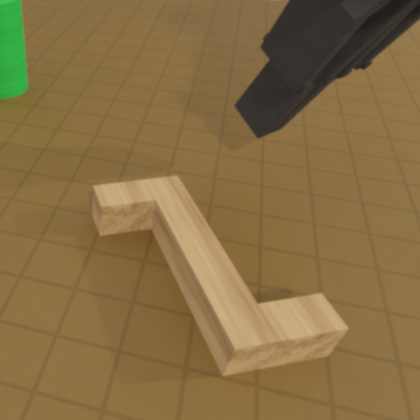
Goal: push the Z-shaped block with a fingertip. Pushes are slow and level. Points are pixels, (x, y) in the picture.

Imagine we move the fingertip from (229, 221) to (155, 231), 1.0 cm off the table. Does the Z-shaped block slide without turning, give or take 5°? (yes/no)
no
